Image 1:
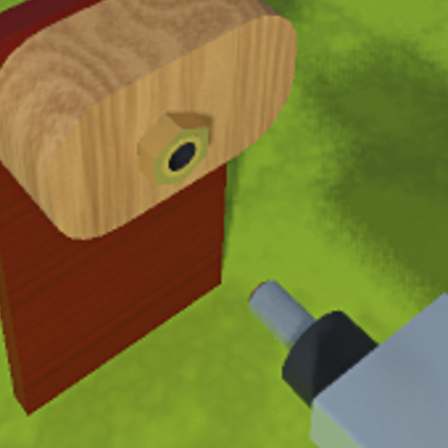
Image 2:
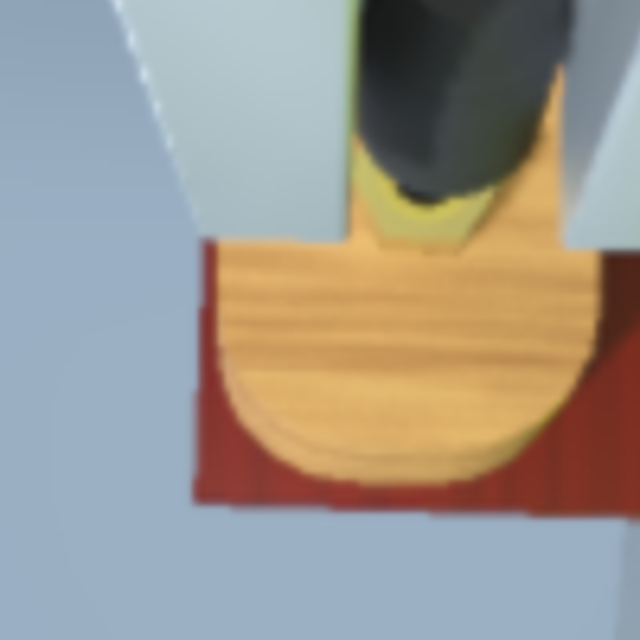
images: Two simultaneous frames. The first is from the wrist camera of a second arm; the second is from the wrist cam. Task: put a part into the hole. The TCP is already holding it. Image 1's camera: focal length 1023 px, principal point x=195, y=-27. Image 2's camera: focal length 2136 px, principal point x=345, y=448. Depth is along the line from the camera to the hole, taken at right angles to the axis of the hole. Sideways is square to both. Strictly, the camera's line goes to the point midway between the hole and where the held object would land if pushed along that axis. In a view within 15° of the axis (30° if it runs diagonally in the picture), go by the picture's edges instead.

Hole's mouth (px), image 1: x=182, y=156
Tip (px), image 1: x=259, y=292
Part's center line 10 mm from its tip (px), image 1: x=309, y=341
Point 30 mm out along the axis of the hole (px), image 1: x=312, y=283
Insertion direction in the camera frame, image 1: [-0.62, -0.49, 0.61]
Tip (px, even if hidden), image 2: x=439, y=160
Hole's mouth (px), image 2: x=426, y=173
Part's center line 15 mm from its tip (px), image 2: x=451, y=83
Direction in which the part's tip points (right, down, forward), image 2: [-0.01, 0.18, 0.98]
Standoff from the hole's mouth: 27.2 mm
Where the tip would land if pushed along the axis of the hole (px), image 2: x=407, y=265
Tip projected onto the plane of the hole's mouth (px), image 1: x=143, y=173
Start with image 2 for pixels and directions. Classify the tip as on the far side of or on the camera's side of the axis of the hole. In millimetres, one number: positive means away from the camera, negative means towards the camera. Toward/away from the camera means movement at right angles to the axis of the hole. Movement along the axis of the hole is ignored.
-7.7
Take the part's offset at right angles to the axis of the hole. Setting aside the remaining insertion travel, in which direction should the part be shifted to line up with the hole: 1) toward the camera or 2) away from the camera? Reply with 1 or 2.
2
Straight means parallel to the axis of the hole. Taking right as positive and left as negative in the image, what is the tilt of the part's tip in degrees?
2°
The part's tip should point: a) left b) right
a
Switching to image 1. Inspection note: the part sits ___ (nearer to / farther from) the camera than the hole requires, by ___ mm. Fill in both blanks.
Nearer to, 4.8 mm
